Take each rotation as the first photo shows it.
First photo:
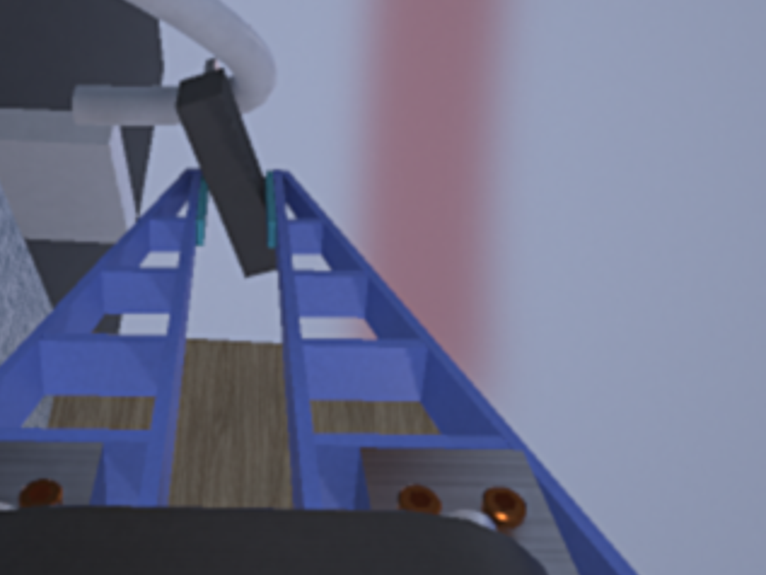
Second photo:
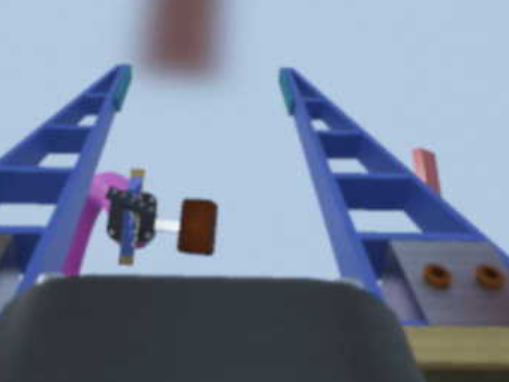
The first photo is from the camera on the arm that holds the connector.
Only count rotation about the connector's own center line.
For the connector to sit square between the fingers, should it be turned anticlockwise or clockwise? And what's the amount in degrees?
19.4° clockwise
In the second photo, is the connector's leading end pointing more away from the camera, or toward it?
toward
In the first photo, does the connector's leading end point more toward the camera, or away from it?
away
